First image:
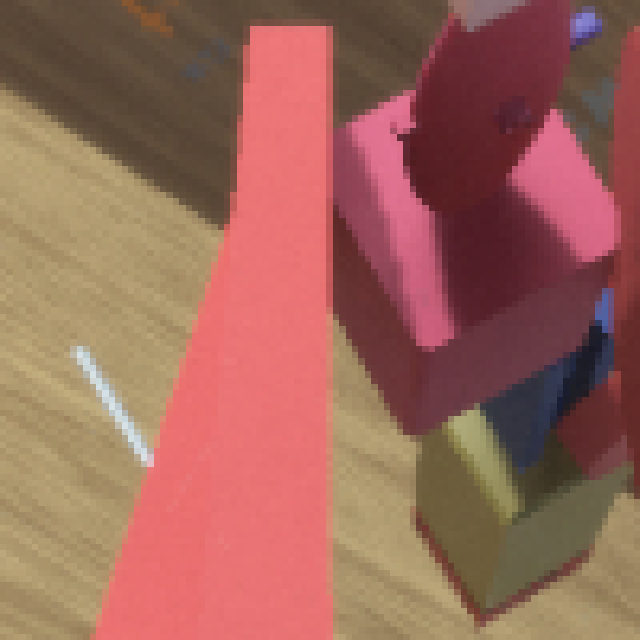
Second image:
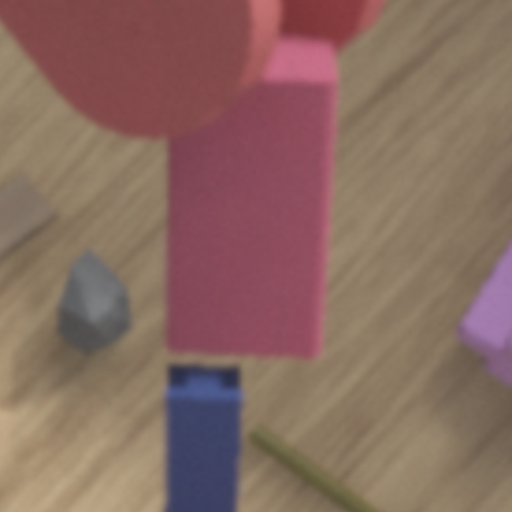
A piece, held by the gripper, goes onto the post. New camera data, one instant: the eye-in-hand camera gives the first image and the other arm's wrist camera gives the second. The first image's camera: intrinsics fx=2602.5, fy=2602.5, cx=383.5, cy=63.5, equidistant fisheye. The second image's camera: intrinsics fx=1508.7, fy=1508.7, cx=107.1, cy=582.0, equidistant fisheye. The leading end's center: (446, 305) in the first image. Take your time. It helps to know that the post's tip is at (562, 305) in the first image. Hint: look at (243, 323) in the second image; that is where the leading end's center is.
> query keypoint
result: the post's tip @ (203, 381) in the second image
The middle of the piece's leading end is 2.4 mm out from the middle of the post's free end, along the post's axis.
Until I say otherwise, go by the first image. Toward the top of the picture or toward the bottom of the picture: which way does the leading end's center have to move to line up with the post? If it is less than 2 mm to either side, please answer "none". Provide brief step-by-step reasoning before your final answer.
Leading end at (446, 305), post at (562, 305)
Gap along the axis ≈ 2.4 mm
Pushed straight on, it lands at (446, 313)
Its miss has a component of 7.9 px toward the bottom of the picture
Scale that way ≈ 15.43 px/mm
Offset = 7.9 / 15.43 = 0.5 mm
So: none
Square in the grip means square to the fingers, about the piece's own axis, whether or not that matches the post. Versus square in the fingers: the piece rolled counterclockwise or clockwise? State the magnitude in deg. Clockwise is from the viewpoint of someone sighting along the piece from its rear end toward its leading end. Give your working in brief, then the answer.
Across its leading end, its midline runs from (355, 354) to (536, 255)
Square in the fingers, that would run from (342, 304) to (551, 304)
So it's rolled about 29° counterclockwise
So: 29° counterclockwise
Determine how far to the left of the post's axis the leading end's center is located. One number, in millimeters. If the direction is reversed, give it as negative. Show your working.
Leading end at (446, 305), post at (562, 305)
Gap along the axis ≈ 2.4 mm
Pushed straight on, it lands at (446, 313)
Its miss has a component of 116.2 px left
Scale that way ≈ 15.86 px/mm
Offset = 116.2 / 15.86 = 7.3 mm
So: 7.3
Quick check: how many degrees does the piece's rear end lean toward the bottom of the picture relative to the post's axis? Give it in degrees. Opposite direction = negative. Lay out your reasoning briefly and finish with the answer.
Leading end at (446, 305)
50 mm back along its center line: (500, 20)
If it were straight, that would be at (467, 39)
The difference has a component of 19.3 px toward the top of the picture
At about 21.55 px/mm, that's 19.3 / 21.55 = 0.9 mm
Its rear end leans asin(0.9 / 50) = 1° that way, so its leading end points toward the bottom of the picture
So: -1
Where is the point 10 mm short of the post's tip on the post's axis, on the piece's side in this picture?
(572, 266)
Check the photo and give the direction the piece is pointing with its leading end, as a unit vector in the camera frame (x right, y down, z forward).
[-0.02, 0.34, 0.94]
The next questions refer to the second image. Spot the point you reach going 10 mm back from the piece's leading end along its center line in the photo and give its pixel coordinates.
(247, 216)
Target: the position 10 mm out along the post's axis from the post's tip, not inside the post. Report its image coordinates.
(206, 269)
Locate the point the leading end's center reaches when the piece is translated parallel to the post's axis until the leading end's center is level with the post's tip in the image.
(242, 348)
